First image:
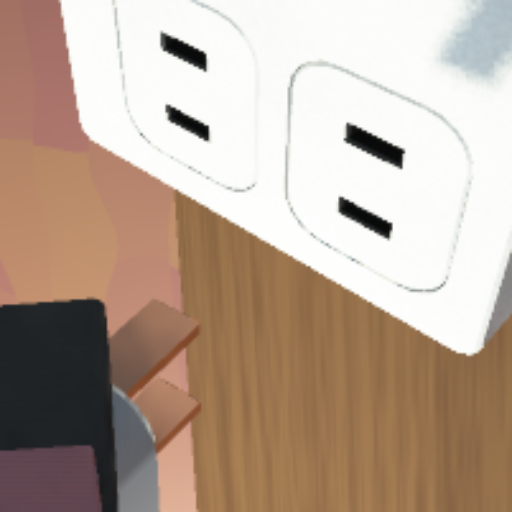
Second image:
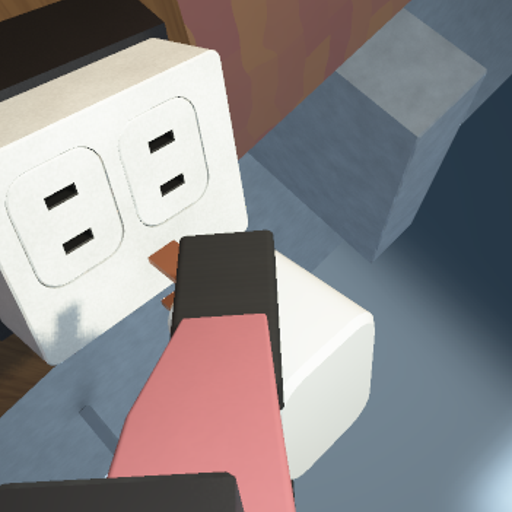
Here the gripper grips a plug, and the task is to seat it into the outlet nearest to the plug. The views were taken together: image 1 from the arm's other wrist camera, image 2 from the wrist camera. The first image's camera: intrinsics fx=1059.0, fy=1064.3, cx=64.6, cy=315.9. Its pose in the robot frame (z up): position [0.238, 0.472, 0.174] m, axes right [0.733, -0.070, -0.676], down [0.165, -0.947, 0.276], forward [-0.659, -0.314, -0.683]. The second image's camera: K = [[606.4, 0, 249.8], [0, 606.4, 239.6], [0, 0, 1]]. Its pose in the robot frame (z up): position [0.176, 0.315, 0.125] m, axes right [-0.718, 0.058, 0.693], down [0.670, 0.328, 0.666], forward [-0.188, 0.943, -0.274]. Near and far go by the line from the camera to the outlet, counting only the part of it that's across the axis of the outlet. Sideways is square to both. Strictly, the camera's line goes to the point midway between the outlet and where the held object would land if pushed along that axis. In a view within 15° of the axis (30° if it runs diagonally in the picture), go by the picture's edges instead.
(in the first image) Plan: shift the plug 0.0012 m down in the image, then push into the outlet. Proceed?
Not yet. Swing the plug's tail end 8.2 degrees away from the camera, pivoting on its tip. Turn it 3.9 degrees clockwise, as seen from its tail end. Then make that move, and push it straight in.
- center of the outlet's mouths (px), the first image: (368, 183)
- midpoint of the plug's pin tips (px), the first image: (179, 354)
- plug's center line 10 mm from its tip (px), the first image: (122, 408)
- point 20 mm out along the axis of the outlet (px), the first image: (267, 283)
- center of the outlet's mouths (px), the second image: (70, 219)
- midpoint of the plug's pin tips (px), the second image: (166, 272)
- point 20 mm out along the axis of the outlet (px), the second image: (120, 249)
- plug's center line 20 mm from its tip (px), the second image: (234, 327)
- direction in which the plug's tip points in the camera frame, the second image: [-0.69, -0.46, 0.56]
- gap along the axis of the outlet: 0.0342 m
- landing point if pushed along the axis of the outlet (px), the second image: (75, 218)
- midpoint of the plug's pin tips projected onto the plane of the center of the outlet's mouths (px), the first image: (361, 176)
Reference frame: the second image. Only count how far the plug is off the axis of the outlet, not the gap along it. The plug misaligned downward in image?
No
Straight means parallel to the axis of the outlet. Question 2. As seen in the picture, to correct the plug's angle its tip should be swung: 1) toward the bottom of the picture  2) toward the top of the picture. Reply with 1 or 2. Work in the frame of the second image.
1
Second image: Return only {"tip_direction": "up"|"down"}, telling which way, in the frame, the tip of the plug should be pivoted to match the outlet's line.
{"tip_direction": "down"}
